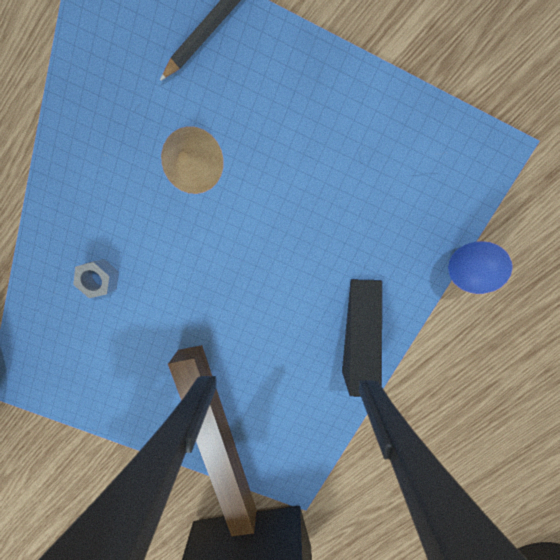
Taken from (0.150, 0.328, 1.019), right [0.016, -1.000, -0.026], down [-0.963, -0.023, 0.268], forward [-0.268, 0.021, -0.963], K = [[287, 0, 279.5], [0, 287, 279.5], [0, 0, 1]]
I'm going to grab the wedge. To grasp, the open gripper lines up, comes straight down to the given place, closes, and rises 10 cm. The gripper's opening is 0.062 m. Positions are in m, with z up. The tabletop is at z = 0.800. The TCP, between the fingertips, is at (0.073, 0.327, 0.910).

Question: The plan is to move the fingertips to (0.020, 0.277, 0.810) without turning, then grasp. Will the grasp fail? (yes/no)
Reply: no
